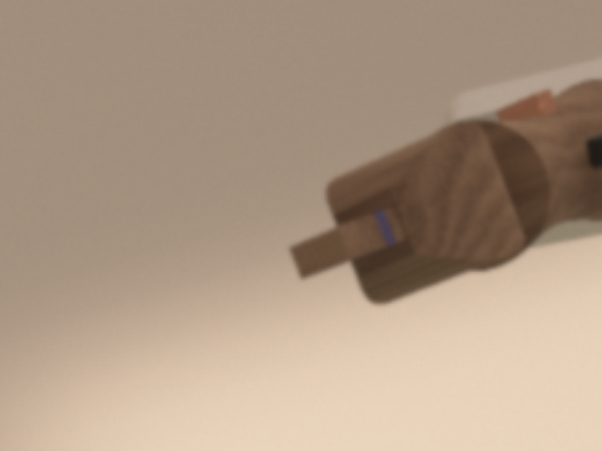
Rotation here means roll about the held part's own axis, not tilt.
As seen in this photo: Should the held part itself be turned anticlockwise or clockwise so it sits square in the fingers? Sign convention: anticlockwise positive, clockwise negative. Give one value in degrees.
-9
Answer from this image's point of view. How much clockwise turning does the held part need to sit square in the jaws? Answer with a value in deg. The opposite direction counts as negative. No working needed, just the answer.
+9
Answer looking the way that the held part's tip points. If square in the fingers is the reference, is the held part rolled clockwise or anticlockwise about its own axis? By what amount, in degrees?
clockwise, 9°
